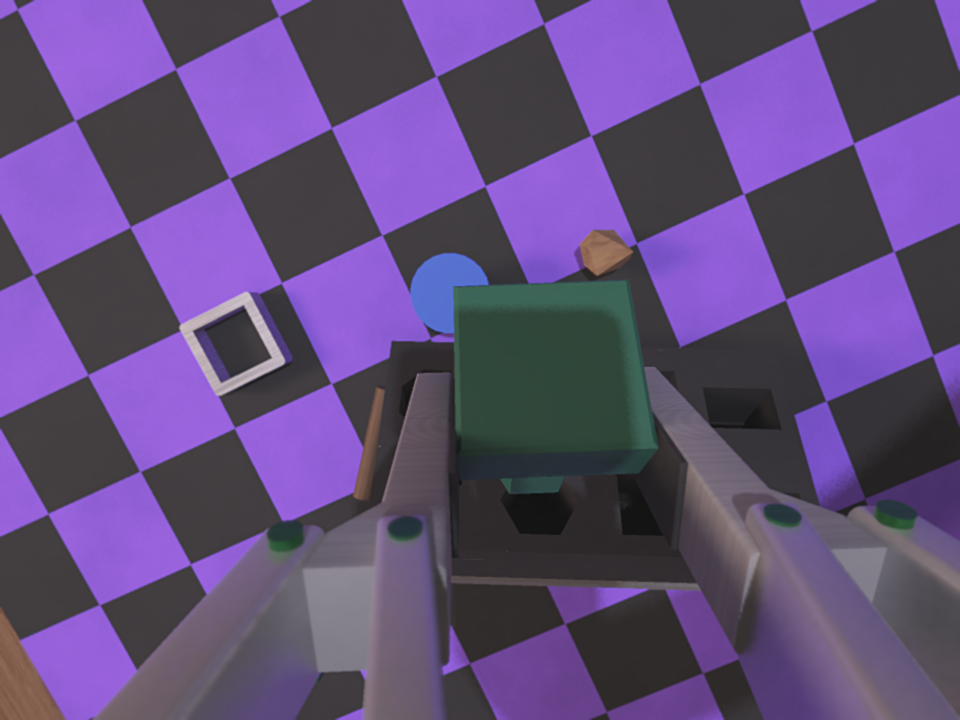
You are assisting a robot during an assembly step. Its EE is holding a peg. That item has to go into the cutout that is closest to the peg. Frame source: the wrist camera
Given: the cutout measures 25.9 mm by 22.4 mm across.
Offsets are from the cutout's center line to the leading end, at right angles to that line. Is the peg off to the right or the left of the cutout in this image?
The left
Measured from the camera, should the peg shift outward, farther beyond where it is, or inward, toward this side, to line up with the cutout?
Outward
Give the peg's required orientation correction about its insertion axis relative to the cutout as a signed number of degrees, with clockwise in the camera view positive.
4°
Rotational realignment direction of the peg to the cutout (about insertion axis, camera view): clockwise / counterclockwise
clockwise
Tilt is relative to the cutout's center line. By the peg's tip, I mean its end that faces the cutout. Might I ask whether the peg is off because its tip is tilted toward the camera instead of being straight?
No
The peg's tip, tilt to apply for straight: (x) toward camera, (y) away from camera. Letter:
x
